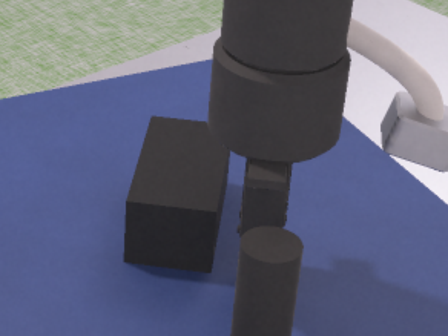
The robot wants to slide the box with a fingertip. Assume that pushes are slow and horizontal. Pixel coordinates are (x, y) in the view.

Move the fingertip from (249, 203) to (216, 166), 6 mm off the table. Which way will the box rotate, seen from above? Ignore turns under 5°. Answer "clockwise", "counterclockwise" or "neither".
counterclockwise
